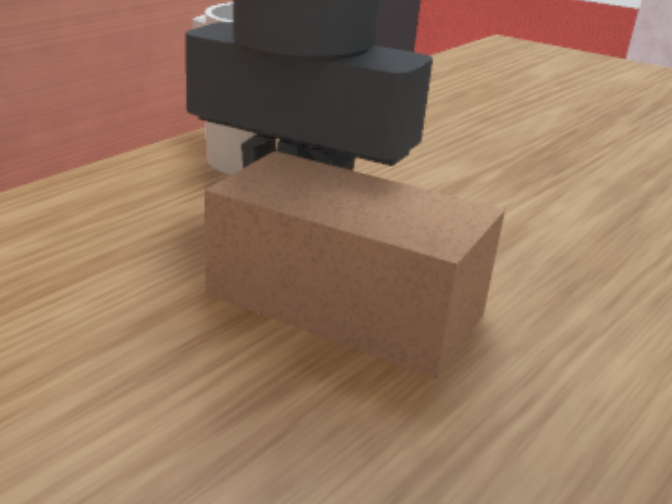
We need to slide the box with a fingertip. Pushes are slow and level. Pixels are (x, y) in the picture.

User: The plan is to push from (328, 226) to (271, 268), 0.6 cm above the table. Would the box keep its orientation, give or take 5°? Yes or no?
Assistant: No
